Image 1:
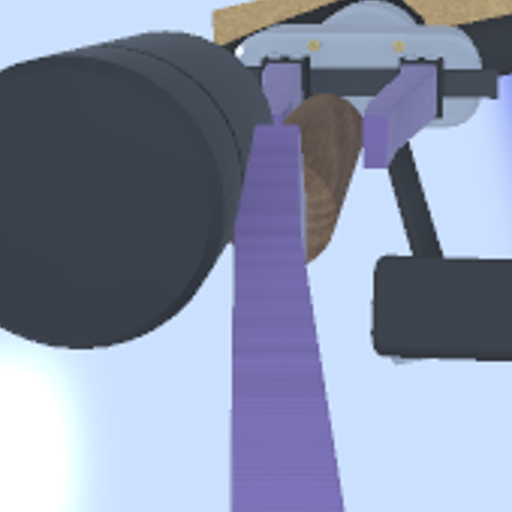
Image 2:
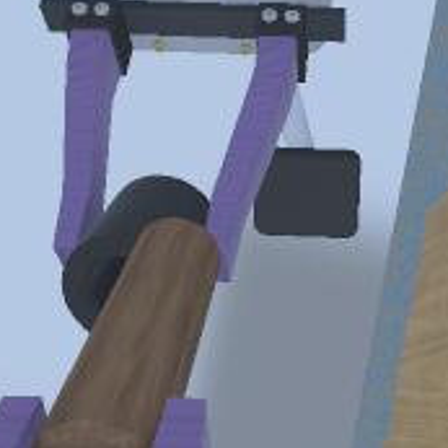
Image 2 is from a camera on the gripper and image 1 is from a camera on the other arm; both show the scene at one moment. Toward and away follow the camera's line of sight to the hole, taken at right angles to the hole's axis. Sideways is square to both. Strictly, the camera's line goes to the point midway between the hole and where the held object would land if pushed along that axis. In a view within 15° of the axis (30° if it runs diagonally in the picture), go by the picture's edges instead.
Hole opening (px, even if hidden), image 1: (169, 136)
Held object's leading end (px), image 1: (276, 218)
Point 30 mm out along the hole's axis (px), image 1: (205, 110)
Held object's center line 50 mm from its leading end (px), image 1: (311, 157)
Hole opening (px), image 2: (128, 295)
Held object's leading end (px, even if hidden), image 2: (179, 253)
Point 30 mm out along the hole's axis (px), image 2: (95, 352)
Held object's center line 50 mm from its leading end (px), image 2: (137, 362)
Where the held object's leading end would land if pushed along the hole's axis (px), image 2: (185, 241)
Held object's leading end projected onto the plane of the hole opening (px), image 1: (271, 229)
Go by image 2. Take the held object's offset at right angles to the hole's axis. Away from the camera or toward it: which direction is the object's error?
Toward the camera.
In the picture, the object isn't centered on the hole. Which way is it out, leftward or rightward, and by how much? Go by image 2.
Rightward, 7 mm
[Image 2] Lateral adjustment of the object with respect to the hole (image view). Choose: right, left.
Left
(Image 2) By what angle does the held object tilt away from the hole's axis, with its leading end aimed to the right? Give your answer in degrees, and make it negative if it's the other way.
-2
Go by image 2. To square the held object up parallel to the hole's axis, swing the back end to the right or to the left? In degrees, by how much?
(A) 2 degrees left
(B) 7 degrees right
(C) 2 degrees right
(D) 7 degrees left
A
